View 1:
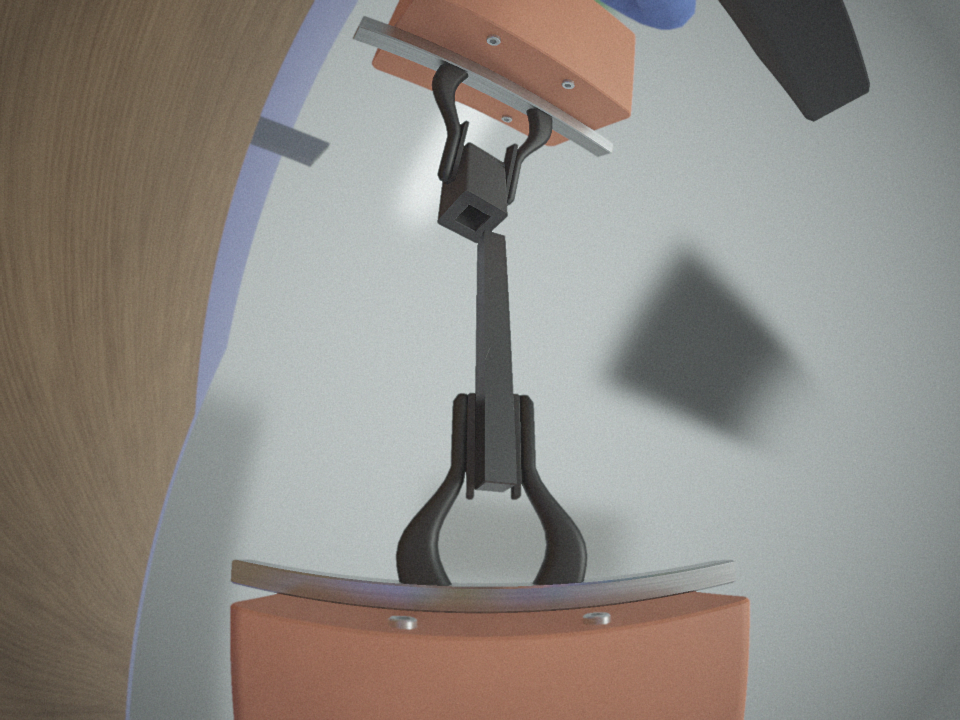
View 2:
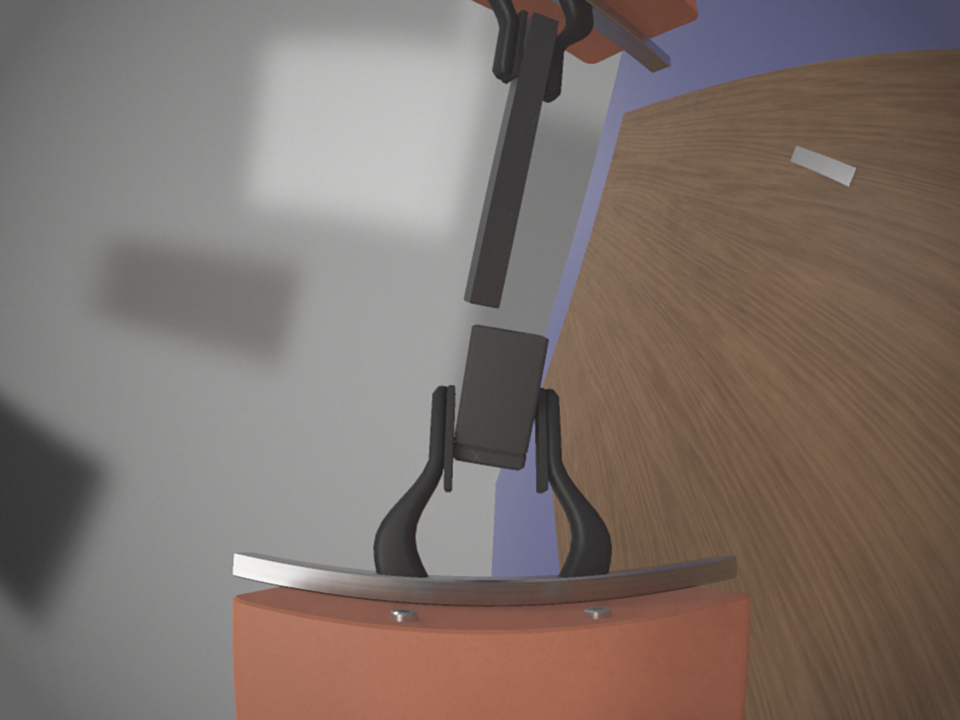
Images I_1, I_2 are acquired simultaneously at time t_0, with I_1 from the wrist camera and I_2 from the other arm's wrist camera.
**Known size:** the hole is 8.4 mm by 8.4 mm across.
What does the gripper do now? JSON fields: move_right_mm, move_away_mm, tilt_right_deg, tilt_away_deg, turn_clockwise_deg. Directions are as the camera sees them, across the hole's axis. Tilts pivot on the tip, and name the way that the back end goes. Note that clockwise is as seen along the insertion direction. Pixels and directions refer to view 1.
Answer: {"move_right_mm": -6.4, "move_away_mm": -5.0, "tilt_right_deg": 0, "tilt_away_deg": 5, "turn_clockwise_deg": 17}

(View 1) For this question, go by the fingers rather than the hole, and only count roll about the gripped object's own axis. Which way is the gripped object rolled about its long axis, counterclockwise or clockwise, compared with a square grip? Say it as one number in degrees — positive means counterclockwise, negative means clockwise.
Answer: -16
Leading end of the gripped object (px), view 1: (491, 239)
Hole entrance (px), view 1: (472, 218)
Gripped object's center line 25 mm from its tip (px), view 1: (492, 294)
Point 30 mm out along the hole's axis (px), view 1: (470, 287)
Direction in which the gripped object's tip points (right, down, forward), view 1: [0.00, -0.83, 0.55]
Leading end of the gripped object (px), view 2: (480, 304)
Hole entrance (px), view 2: (509, 331)
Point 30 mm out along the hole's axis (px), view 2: (529, 211)
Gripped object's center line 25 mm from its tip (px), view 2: (501, 205)
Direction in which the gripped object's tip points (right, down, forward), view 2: [-0.20, 0.96, 0.18]
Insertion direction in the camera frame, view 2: [-0.16, 0.98, 0.12]
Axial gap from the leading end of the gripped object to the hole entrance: 5.2 mm
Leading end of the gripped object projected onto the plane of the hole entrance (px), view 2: (477, 325)
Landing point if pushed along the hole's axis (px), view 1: (490, 229)
